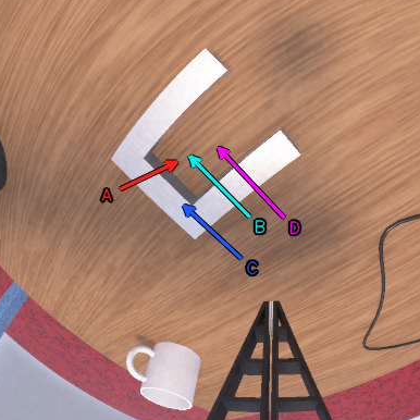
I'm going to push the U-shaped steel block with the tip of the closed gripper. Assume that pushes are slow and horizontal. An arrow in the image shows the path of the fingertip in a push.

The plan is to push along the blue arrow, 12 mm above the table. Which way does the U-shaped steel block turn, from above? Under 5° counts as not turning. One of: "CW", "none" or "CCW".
CW
